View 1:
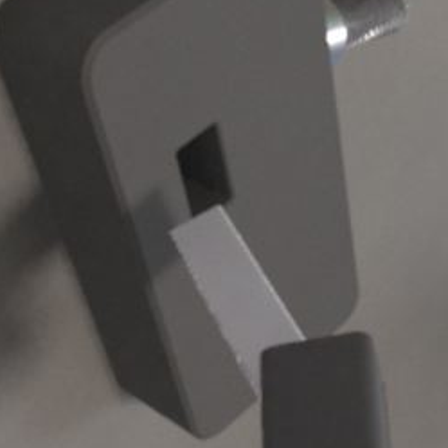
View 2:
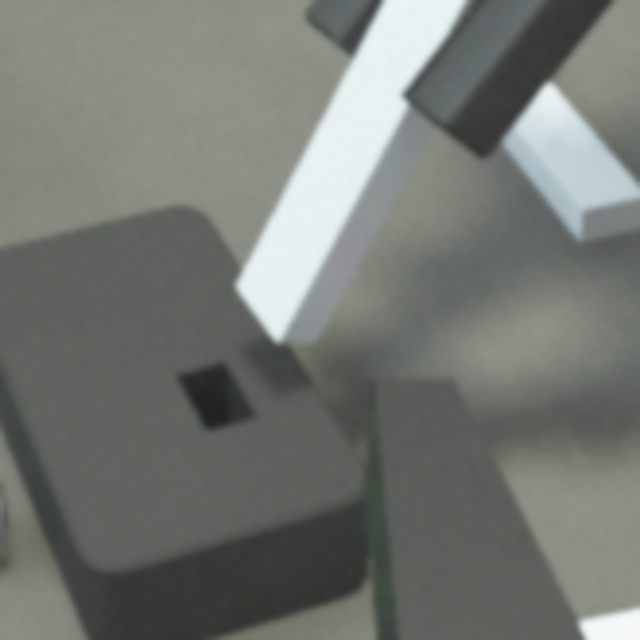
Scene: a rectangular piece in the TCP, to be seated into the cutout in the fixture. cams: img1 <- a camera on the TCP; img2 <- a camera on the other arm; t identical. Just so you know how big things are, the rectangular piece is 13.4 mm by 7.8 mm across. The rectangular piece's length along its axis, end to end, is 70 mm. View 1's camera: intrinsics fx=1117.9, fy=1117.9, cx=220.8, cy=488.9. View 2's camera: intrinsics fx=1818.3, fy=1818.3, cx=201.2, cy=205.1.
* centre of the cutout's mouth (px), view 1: (206, 177)
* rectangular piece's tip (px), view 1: (211, 254)
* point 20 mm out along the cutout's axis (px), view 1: (304, 223)
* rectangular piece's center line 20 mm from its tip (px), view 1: (259, 335)
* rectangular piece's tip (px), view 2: (276, 313)
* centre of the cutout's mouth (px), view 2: (216, 394)
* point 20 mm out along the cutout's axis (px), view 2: (212, 295)
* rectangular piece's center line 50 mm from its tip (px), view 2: (422, 43)
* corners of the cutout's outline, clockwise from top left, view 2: (176, 373), (225, 360), (257, 416), (207, 430)
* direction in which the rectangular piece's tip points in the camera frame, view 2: [-0.39, 0.79, 0.47]
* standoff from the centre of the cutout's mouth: 11.7 mm
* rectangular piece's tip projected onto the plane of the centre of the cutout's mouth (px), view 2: (277, 370)
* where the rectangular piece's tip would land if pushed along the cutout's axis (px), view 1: (156, 225)
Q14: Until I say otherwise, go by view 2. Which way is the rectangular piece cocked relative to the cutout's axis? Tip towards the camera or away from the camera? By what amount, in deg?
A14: towards, 6.2°
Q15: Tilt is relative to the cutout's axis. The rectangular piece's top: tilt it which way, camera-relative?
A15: Toward the camera.
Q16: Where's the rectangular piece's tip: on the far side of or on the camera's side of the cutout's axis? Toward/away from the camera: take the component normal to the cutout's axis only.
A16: far side
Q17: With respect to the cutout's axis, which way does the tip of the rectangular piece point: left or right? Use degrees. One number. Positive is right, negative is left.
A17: -25.0
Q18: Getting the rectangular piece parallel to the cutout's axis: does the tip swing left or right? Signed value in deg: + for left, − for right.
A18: -25.0
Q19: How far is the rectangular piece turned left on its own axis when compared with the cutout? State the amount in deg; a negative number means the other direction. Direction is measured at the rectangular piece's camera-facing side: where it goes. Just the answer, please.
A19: -8.3
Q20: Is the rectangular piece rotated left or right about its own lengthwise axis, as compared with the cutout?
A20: right
